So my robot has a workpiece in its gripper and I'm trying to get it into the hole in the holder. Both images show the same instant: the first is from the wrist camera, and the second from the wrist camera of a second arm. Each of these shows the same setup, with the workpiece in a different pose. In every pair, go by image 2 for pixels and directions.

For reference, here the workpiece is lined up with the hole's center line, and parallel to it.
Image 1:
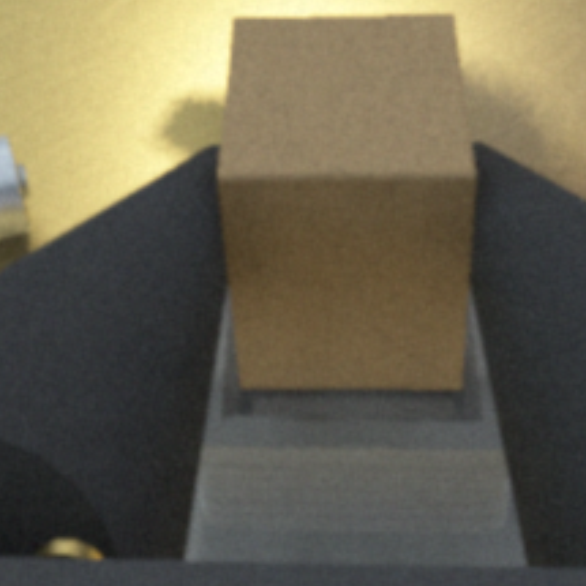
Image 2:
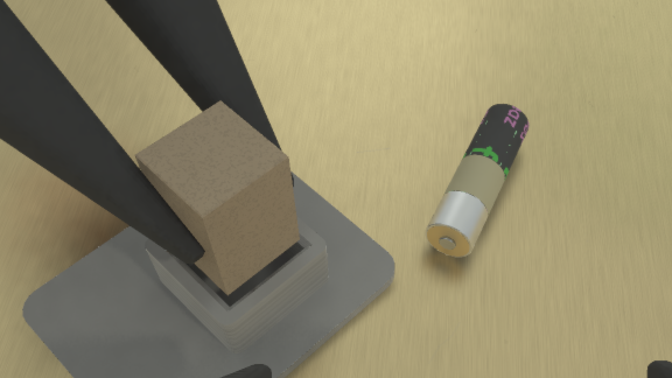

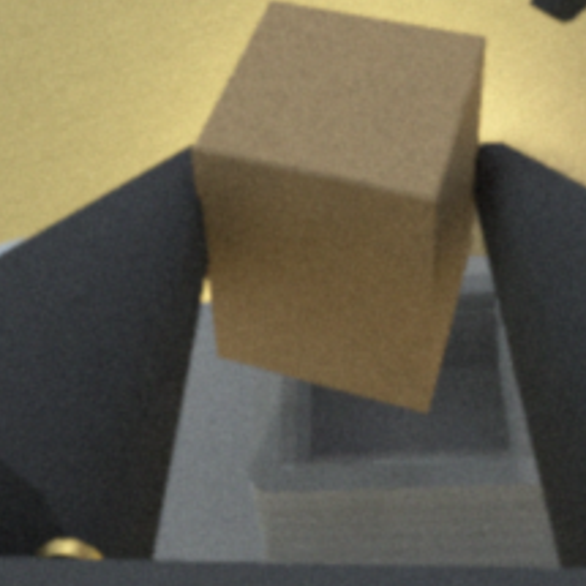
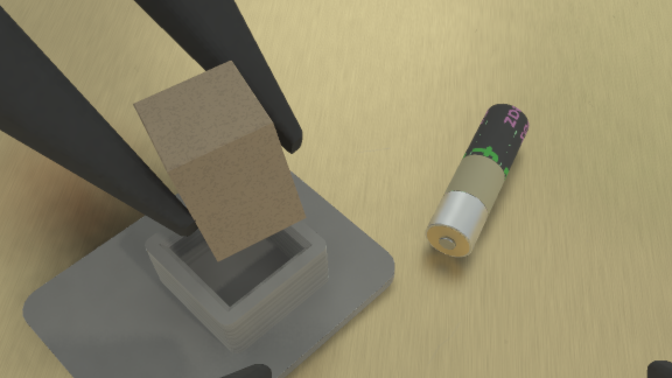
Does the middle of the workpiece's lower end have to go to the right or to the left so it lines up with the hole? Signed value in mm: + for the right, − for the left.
-5
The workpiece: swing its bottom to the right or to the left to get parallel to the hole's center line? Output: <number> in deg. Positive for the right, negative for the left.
-8
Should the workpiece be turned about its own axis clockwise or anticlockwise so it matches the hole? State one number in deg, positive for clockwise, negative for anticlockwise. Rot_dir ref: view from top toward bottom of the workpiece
-17
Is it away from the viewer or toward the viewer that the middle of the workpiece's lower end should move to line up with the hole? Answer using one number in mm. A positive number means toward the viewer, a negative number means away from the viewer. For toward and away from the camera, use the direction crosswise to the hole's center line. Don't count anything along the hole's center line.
3
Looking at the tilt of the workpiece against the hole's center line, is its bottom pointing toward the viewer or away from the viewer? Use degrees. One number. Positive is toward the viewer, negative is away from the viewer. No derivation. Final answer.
4
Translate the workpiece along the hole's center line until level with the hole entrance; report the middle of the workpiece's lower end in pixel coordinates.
(250, 232)
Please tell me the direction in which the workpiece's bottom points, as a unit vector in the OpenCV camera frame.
[0.11, 0.55, 0.83]

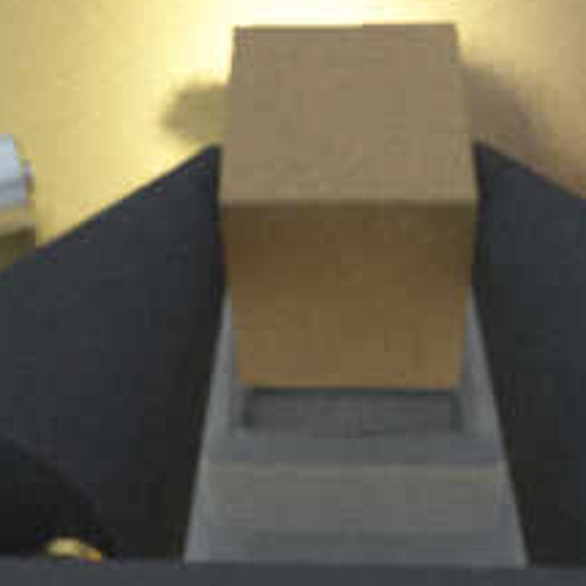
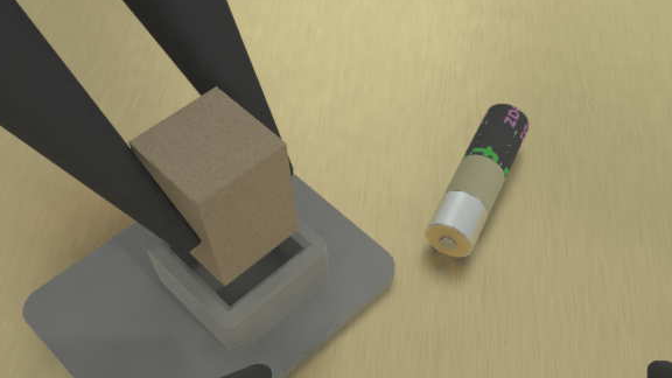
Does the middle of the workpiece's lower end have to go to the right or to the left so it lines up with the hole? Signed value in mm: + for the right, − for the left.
0
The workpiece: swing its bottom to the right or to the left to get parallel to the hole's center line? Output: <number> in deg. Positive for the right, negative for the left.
0
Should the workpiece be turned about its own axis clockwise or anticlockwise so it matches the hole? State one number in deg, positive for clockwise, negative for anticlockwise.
0
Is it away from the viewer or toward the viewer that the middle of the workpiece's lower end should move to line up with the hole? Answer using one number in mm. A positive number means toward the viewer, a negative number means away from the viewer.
0
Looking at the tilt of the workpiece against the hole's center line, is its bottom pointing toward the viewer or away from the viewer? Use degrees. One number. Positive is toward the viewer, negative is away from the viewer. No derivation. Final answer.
0
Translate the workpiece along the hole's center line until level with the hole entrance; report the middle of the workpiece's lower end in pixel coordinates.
(236, 244)
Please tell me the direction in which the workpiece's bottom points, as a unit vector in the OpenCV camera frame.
[-0.03, 0.53, 0.85]
